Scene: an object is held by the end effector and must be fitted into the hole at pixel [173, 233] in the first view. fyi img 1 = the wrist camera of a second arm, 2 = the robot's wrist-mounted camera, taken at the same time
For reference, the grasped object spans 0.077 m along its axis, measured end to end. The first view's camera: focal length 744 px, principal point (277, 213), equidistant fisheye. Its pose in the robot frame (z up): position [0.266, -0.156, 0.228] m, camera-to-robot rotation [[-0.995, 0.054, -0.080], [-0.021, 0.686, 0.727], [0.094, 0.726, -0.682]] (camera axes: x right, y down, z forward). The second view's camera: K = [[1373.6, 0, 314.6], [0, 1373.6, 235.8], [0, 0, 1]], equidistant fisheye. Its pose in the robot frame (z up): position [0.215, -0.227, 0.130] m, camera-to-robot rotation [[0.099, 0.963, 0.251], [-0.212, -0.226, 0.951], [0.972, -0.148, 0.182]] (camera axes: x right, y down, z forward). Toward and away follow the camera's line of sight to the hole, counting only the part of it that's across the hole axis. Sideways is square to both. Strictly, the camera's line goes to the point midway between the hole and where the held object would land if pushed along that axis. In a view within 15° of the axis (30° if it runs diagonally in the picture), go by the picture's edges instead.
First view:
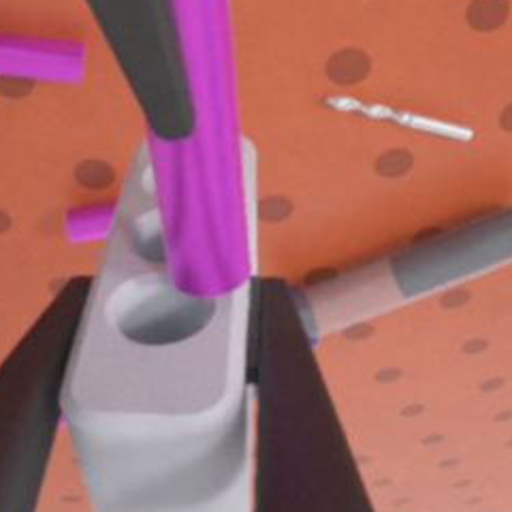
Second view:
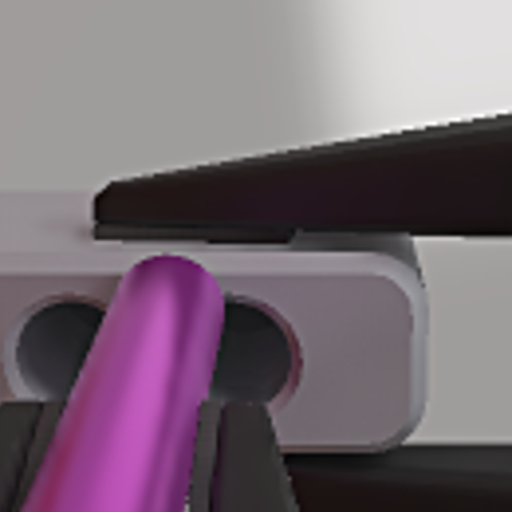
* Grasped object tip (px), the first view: (210, 270)
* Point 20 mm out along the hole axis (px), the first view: (165, 145)
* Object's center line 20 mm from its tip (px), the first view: (198, 176)
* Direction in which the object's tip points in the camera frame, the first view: [0.05, 0.83, 0.55]
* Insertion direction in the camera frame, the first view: [0.00, 0.83, 0.56]
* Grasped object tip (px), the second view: (169, 307)
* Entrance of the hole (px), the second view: (72, 362)
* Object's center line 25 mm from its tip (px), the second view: (145, 382)
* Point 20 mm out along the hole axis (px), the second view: (44, 416)
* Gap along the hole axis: 1.8 mm
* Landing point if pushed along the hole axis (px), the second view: (170, 304)
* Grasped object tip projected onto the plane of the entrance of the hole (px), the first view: (211, 278)
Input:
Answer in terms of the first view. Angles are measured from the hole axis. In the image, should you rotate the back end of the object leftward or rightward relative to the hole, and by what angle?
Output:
Rightward, 3°
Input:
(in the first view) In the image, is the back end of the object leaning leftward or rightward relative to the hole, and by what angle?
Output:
Leftward, 3°
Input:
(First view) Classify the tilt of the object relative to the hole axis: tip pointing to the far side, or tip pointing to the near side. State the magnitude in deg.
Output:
1 degree to the near side
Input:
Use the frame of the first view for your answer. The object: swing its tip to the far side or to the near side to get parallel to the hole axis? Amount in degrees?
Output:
1 degree to the far side
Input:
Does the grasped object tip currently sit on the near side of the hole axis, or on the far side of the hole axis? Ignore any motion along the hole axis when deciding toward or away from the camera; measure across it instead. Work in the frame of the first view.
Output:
Near side
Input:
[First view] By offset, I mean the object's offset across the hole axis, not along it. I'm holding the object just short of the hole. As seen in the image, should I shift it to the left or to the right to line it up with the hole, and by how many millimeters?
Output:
To the left, 6.4 mm
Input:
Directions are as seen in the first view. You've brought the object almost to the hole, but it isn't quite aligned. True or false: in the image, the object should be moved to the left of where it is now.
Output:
True
